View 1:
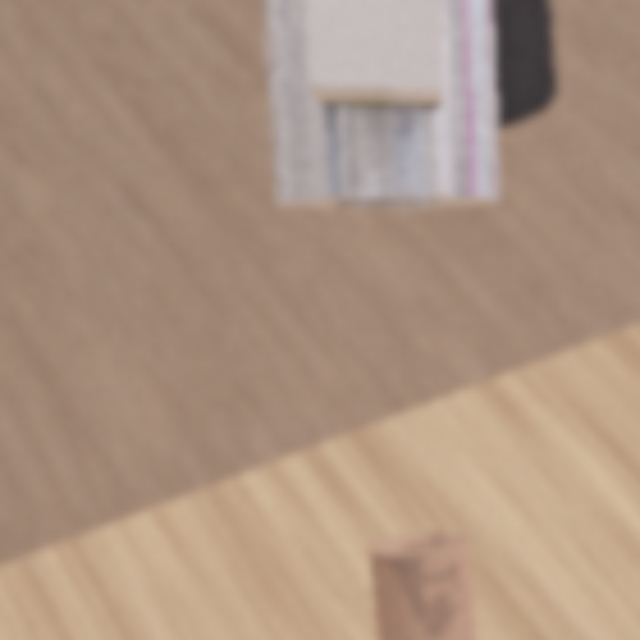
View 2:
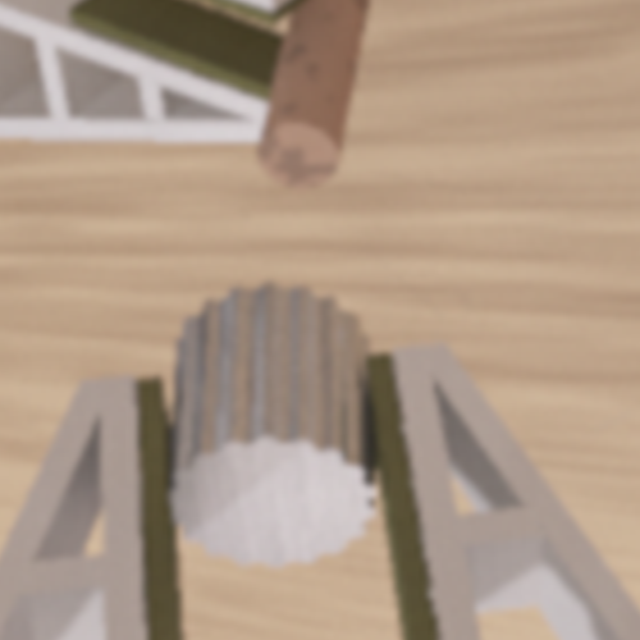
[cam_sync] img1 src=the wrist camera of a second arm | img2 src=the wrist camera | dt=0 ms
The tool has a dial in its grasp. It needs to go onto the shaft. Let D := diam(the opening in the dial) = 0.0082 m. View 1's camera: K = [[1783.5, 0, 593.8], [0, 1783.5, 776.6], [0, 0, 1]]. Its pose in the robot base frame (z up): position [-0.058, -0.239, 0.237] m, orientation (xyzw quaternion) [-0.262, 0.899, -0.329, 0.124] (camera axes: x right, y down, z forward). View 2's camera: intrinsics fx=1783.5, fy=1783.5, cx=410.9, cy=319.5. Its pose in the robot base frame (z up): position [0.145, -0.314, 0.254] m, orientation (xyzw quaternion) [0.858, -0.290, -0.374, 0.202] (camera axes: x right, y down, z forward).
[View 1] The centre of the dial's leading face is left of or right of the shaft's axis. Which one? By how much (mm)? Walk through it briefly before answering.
Leading end at (388, 202), shaft at (418, 544)
Gap along the axis ≈ 25.9 mm
Pushed straight on, it lands at (421, 539)
Its miss has a component of 3.9 px right
Scale that way ≈ 12.58 px/mm
Offset = 3.9 / 12.58 = 0.3 mm
Answer: right, 0.3 mm

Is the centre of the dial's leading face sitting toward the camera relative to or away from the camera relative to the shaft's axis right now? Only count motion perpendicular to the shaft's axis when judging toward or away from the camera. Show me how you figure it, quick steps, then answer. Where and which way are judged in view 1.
View 1: leading end at (388, 202), shaft at (418, 544)
View 2: leading end at (274, 350), shaft at (298, 156)
Let g be the gap along the axis, d the offset away from view 1's camera, and s the offset to the right in view 1
s ≈ 0.3 mm
In view 1 it looks 25.4 mm out along the axis: 0.97 g + 0.25 d = 25.4
In view 2 it looks 1.5 mm across the axis (right is positive): 0.97 d + 0.24 s = 1.5
Solving: g = 25.8 mm, d = 1.5 mm
Answer: away

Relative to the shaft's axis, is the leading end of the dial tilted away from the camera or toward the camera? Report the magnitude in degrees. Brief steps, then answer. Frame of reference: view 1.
If it were straight, the dial would be seen about 86° from end-on
It's seen about 93° from end-on
Its rear end leans 93 - 86 = 7° away from the camera, so its leading end points toward the camera
Answer: toward, 7°
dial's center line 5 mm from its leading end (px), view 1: (384, 131)
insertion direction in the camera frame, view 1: [0.06, 0.92, 0.38]
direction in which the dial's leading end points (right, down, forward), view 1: [0.02, 0.97, 0.25]
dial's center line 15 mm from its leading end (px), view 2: (271, 491)
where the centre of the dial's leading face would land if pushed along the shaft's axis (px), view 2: (314, 159)
